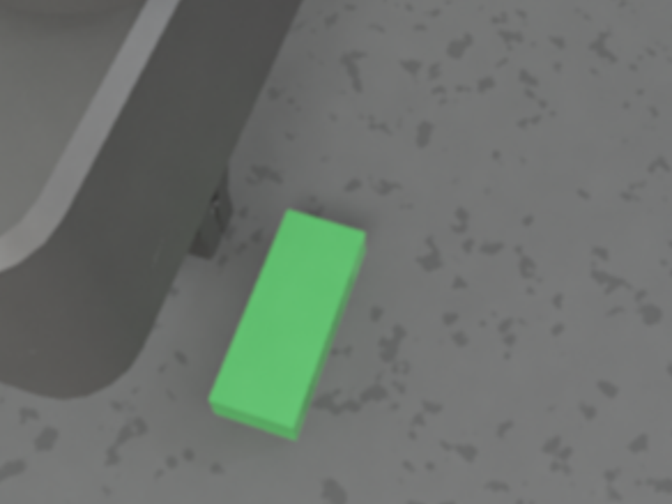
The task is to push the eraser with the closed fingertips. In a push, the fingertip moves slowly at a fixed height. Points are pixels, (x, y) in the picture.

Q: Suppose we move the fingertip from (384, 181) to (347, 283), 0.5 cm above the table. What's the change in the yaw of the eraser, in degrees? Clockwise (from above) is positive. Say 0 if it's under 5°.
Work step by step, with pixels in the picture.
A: In the picture, it goes mostly down.
The center of mass is at (291, 321).
The push's line passes right of the center of mass.
Pushing down, right of the center of mass, turns it clockwise.
Answer: 7
